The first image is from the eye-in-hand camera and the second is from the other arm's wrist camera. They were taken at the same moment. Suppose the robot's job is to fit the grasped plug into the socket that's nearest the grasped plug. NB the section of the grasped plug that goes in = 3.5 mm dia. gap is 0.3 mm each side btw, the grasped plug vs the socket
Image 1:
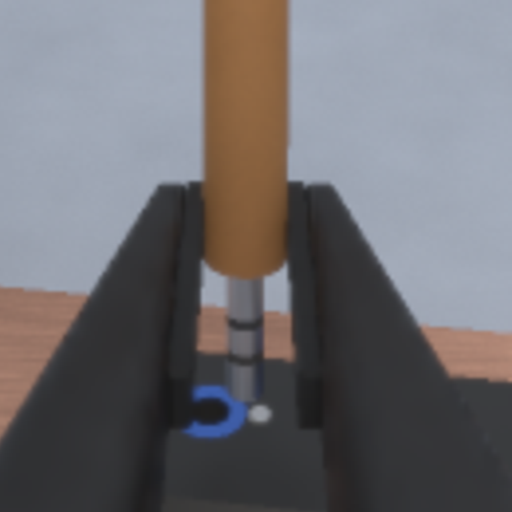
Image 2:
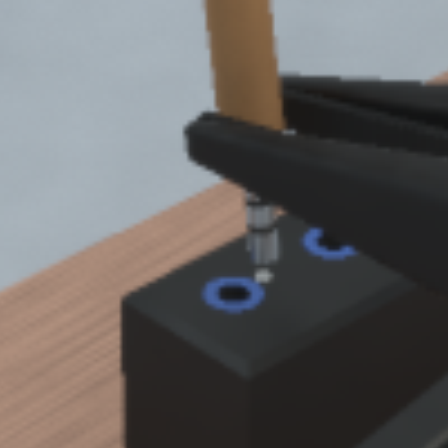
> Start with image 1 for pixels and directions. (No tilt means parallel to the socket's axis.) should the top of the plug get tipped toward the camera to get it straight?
yes
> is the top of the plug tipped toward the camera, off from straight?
no
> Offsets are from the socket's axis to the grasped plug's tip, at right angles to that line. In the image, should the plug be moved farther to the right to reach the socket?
No
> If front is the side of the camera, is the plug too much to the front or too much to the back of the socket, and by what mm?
Too much to the front, 2 mm.
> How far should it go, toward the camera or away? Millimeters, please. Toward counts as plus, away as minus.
-2 mm
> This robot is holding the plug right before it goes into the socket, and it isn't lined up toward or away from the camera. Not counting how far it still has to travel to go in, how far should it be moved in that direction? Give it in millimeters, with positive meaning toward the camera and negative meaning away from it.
-2 mm
